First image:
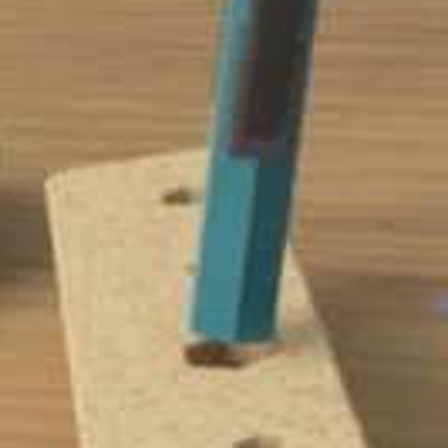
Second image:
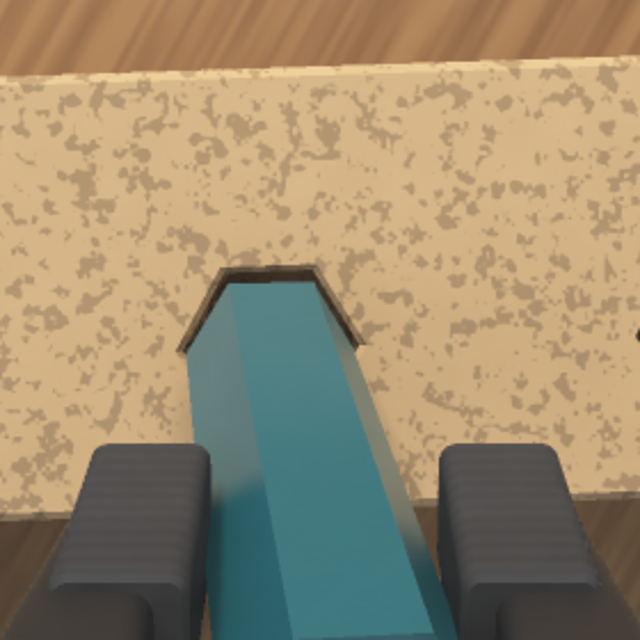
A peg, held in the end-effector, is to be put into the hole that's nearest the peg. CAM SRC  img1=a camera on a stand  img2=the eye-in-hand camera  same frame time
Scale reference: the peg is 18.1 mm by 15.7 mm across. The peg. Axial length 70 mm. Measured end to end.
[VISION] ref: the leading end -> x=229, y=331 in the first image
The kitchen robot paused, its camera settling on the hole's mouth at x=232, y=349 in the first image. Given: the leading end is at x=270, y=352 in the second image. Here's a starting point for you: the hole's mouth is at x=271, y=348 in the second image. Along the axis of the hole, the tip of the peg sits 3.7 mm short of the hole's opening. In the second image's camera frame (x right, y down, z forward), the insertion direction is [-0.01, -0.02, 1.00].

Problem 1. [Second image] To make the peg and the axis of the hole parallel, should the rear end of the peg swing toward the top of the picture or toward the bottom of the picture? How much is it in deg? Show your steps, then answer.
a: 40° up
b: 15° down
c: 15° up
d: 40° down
Leading end at x=270, y=352
50 mm back along its center line: x=324, y=584
If it were straight, that would be at x=250, y=422
The difference has a component of 168.1 px toward the bottom of the picture
At about 12.99 px/mm, that's 168.1 / 12.99 = 12.9 mm
Its rear end leans asin(12.9 / 50) = 15° that way, so its leading end points toward the top of the picture
Answer: c
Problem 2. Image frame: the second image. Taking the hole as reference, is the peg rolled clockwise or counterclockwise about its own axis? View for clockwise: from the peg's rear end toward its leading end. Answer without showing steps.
clockwise
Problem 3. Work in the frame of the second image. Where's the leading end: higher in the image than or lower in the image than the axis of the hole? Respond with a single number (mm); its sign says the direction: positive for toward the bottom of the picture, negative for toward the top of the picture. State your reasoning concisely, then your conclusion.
Leading end at x=270, y=352, hole at x=271, y=348
Gap along the axis ≈ 3.7 mm
Pushed straight in, it lands at x=271, y=348
Its miss has a component of 0.1 px toward the top of the picture
Scale that way ≈ 9.08 px/mm
Offset = 0.1 / 9.08 = 0.0 mm
Answer: 0.0
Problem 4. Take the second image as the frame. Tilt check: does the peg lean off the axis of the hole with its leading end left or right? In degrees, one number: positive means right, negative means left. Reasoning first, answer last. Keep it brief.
Leading end at x=270, y=352
50 mm back along its center line: x=324, y=584
If it were straight, that would be at x=250, y=422
The difference has a component of 73.6 px right
At about 13.05 px/mm, that's 73.6 / 13.05 = 5.6 mm
Its rear end leans asin(5.6 / 50) = 6° that way, so its leading end points left
Answer: -6
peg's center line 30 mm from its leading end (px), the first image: x=249, y=177
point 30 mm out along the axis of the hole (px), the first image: x=211, y=201
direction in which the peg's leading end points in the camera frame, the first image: [-0.11, 0.97, 0.20]
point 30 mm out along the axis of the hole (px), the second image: x=261, y=383
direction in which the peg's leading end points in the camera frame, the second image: [-0.12, -0.28, 0.95]
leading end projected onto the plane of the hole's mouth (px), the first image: x=232, y=349
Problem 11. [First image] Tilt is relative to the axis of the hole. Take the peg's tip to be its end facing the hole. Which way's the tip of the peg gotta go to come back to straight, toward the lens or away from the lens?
Away
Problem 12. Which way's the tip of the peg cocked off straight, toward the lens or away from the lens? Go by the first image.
Toward
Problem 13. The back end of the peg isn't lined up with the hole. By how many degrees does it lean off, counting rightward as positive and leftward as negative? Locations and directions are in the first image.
+15°
